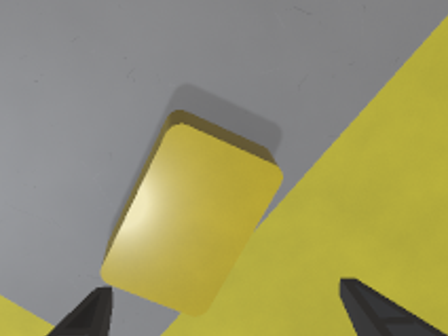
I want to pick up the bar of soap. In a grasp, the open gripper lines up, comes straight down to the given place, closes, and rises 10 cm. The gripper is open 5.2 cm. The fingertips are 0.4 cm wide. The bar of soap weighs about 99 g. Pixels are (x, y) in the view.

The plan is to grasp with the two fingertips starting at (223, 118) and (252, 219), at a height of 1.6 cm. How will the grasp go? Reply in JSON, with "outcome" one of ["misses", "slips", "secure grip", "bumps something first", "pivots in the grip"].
{"outcome": "bumps something first"}
